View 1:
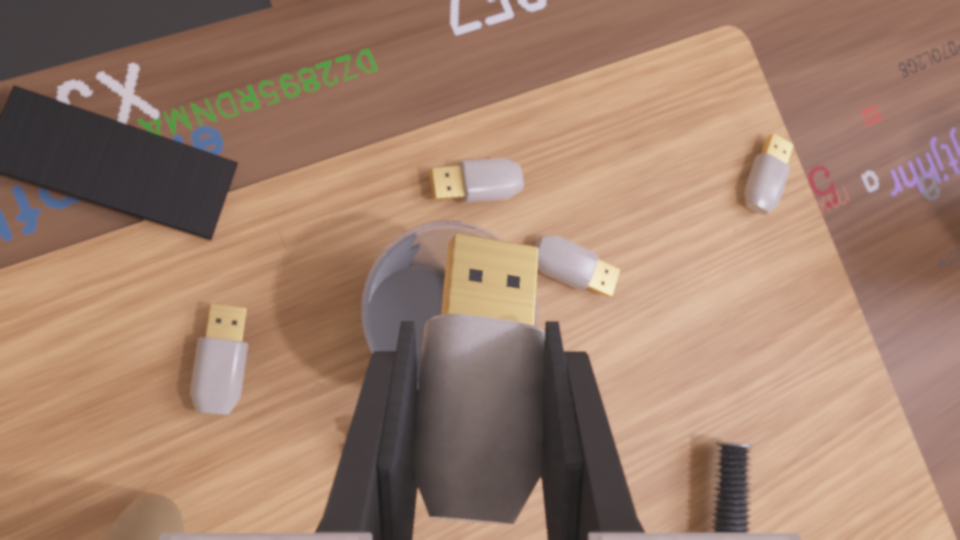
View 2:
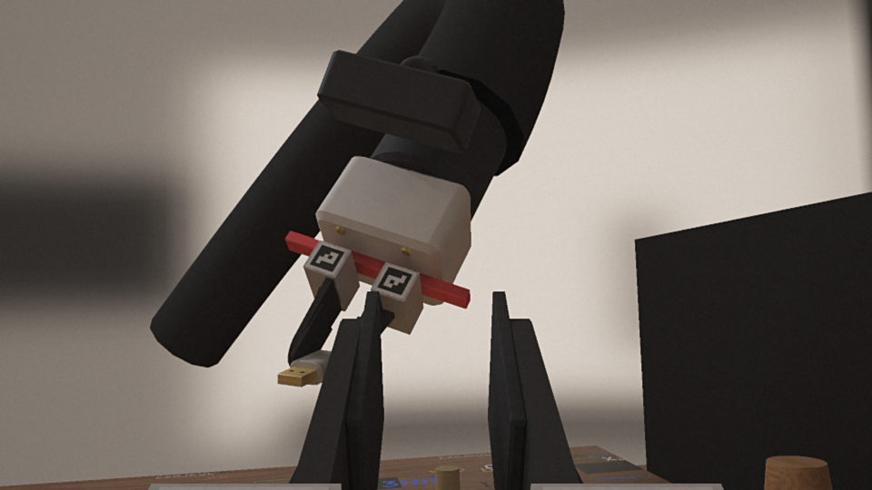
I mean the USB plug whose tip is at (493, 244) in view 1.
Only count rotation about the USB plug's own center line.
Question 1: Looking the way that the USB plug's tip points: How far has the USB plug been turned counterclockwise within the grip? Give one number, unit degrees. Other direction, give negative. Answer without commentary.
-15
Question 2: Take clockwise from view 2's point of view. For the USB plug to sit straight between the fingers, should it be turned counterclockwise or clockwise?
clockwise
